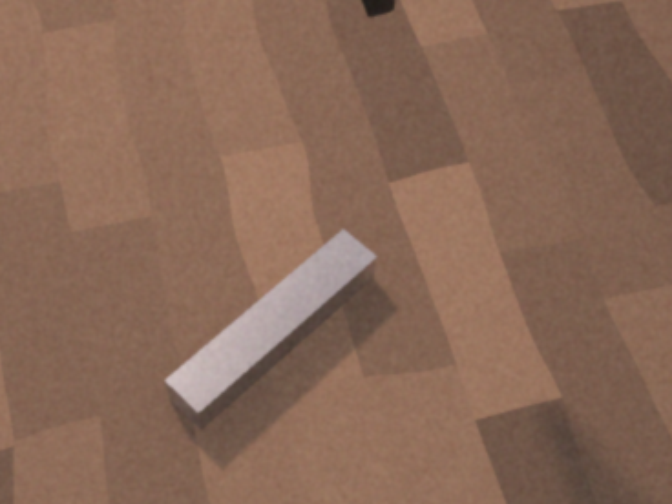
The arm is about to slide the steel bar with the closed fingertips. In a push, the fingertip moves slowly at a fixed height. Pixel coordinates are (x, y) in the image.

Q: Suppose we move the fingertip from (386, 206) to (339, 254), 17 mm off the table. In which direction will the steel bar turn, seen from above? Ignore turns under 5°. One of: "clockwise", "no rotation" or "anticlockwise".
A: no rotation
